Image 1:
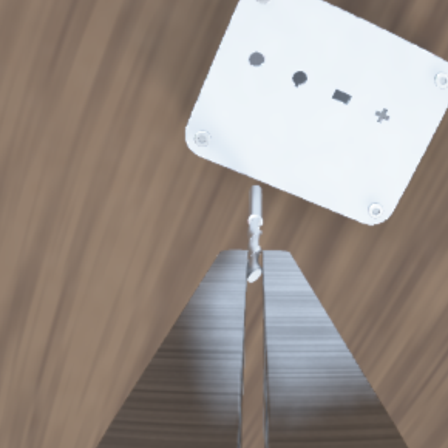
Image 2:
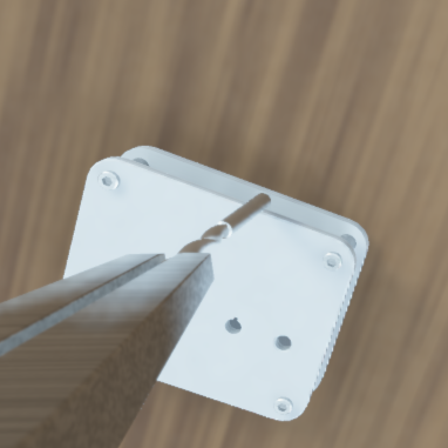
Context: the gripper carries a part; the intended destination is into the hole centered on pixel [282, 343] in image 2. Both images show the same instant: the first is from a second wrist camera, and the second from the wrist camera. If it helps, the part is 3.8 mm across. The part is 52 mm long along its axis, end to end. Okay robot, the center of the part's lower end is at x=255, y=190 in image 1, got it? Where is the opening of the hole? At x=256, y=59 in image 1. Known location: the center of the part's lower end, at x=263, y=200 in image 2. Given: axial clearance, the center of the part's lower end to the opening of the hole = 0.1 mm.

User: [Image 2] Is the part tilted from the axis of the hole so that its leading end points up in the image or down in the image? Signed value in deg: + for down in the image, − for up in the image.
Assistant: 0
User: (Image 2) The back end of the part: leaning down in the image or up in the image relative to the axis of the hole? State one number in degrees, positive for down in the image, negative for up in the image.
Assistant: 0
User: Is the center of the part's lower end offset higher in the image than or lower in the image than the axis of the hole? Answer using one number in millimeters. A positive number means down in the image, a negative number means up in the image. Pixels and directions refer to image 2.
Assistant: -38.3
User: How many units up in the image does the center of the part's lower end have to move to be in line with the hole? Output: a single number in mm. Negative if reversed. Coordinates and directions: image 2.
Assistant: -38.3
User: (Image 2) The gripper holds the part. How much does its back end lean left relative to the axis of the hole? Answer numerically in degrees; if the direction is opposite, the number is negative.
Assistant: 0
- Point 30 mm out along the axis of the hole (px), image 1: x=256, y=75
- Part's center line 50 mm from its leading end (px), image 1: x=254, y=271
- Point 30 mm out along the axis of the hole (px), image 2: x=234, y=408
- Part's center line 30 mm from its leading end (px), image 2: x=207, y=241
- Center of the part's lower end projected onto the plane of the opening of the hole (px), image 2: x=263, y=200
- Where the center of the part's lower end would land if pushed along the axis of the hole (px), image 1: x=255, y=190
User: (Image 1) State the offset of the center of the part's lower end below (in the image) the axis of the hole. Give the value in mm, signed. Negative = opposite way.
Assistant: 38.3
